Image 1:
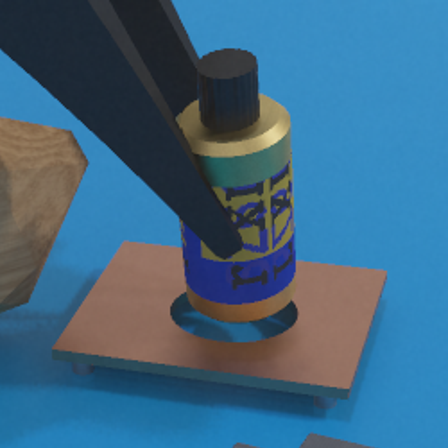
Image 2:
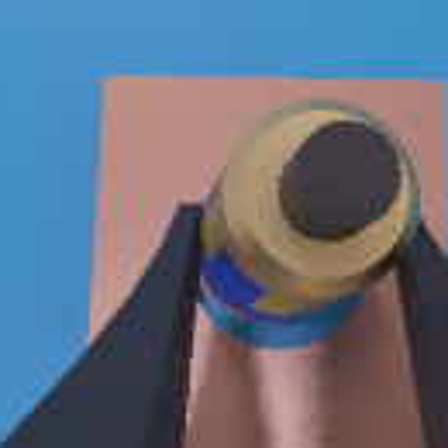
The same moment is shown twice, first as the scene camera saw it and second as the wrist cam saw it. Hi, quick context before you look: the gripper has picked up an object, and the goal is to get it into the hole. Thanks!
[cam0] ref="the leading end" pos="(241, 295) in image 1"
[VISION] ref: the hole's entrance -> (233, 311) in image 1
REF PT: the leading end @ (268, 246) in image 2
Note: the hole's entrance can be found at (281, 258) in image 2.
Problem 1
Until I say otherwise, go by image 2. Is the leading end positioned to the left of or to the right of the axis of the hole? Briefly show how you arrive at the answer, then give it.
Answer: Leading end at (268, 246), hole at (281, 258)
Gap along the axis ≈ 3.2 mm
Pushed straight in, it lands at (268, 250)
Its miss has a component of 12.7 px to the left
Scale that way ≈ 6.22 px/mm
Offset = 12.7 / 6.22 = 2.0 mm
=> Left

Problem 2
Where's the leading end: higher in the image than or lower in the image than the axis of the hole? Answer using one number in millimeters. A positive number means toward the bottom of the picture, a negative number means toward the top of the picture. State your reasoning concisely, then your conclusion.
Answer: Leading end at (268, 246), hole at (281, 258)
Gap along the axis ≈ 3.2 mm
Pushed straight in, it lands at (268, 250)
Its miss has a component of 7.5 px toward the top of the picture
Scale that way ≈ 6.11 px/mm
Offset = 7.5 / 6.11 = 1.2 mm
=> -1.2

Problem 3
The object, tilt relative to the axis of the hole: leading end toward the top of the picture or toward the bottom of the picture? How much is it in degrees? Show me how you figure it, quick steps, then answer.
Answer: Leading end at (268, 246)
50 mm back along its center line: (333, 186)
If it were straight, that would be at (254, 163)
The difference has a component of 20.2 px toward the bottom of the picture
At about 8.19 px/mm, that's 20.2 / 8.19 = 2.5 mm
Its back end leans asin(2.5 / 50) = 3° that way, so its leading end points toward the top of the picture
=> Up, 3°

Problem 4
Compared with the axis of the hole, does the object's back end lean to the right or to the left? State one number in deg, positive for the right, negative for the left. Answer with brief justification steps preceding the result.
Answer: Leading end at (268, 246)
50 mm back along its center line: (333, 186)
If it were straight, that would be at (254, 163)
The difference has a component of 79.4 px to the right
At about 8.49 px/mm, that's 79.4 / 8.49 = 9.4 mm
Its back end leans asin(9.4 / 50) = 11° that way, so its leading end points to the left
=> 11

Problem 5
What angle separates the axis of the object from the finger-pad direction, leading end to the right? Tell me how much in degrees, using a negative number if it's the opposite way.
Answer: -11

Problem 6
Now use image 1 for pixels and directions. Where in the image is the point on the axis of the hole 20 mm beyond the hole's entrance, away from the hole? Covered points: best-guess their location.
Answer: (237, 230)

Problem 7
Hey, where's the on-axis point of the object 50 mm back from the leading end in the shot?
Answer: (228, 99)

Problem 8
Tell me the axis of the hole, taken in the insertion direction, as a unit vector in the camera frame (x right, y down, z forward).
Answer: [0.03, 0.83, 0.56]

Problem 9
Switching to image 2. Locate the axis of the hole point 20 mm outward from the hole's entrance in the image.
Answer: (278, 232)

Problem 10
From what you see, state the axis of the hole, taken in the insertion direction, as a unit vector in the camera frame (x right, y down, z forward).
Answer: [-0.07, 0.29, 0.96]

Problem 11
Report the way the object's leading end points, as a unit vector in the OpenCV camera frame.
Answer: [-0.26, 0.23, 0.94]

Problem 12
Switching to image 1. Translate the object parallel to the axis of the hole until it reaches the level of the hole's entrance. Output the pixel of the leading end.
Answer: (241, 308)

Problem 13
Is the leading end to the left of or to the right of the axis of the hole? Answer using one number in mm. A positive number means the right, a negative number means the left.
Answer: 1.6

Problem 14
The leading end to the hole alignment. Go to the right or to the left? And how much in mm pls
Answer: Left, 1.6 mm

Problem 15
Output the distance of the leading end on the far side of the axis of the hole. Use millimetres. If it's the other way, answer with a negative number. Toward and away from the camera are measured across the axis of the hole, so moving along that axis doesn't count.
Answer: 1.7

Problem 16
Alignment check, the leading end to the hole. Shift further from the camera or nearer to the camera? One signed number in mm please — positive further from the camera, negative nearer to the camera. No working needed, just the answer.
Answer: -1.7
